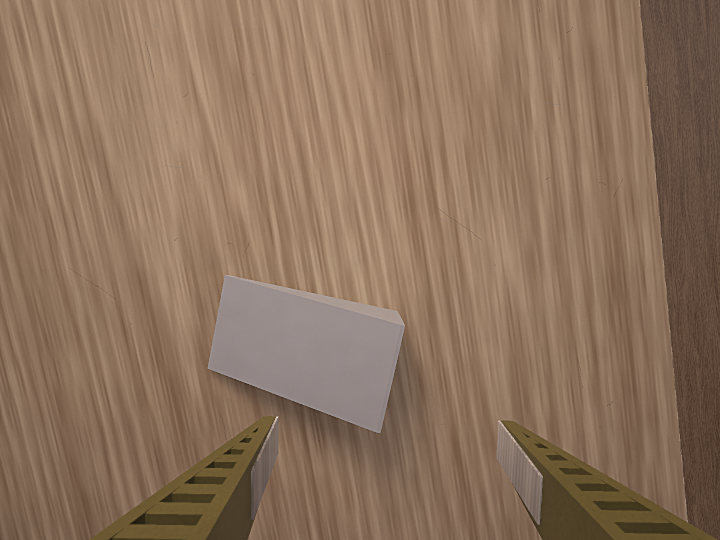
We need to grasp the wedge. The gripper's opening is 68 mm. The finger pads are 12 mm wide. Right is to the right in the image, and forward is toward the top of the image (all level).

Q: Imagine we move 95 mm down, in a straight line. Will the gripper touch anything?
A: Yes.

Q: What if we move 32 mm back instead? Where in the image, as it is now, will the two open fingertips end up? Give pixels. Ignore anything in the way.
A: (280, 531) and (494, 534)

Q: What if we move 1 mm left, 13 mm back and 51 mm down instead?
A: (301, 403) and (453, 405)

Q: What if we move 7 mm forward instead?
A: (278, 413) and (497, 417)

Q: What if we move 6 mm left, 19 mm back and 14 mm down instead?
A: (271, 467) and (465, 470)

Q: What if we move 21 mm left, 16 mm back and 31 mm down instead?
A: (243, 431) and (414, 434)

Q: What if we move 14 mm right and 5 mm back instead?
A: (324, 451) and (542, 455)

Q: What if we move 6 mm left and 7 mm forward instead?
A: (258, 413) and (478, 417)
